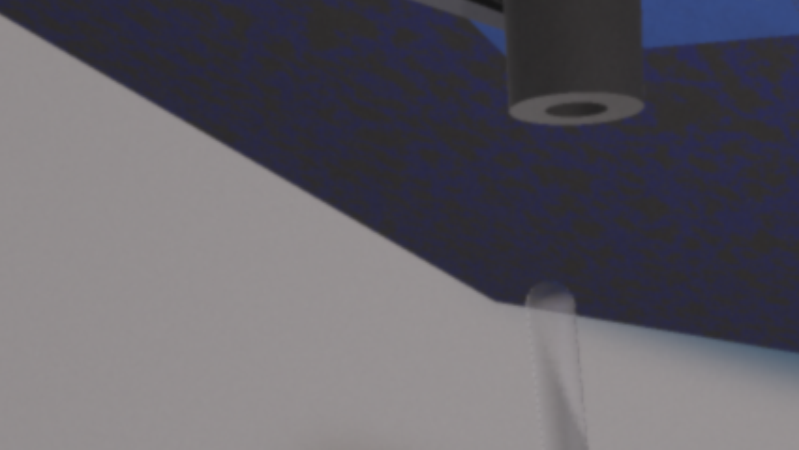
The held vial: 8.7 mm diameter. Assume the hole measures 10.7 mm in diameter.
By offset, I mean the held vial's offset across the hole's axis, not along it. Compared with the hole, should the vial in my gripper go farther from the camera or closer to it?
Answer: It should go closer to the camera.
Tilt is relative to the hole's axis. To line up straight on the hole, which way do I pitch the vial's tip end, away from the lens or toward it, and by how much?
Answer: Away from the lens, 6°
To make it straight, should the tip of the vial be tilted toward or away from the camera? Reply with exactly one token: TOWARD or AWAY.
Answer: AWAY
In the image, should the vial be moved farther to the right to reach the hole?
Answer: Yes
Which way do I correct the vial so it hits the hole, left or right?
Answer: right
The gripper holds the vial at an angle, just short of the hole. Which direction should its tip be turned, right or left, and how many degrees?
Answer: Right, 3 degrees
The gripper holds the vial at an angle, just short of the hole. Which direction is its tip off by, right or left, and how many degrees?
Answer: Left, 3 degrees
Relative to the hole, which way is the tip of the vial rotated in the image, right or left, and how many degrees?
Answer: Left, 3 degrees
